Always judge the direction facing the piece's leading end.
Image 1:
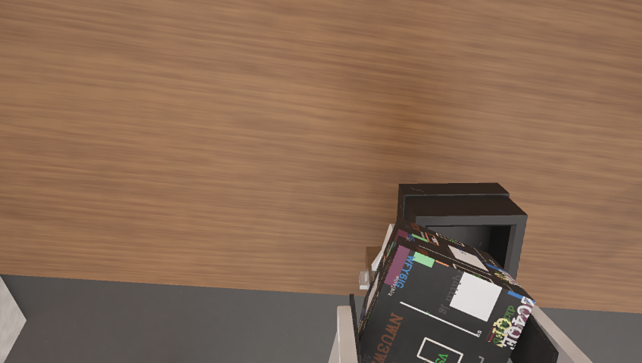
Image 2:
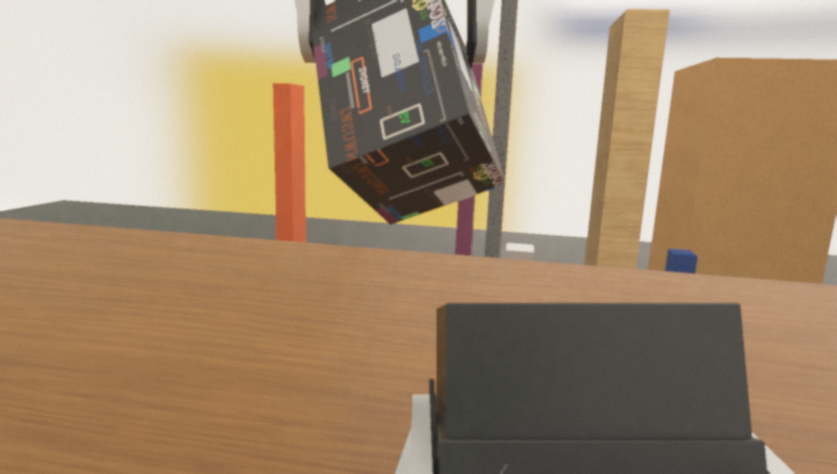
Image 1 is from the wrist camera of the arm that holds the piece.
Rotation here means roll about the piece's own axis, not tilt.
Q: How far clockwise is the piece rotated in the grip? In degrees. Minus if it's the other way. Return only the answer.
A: -22
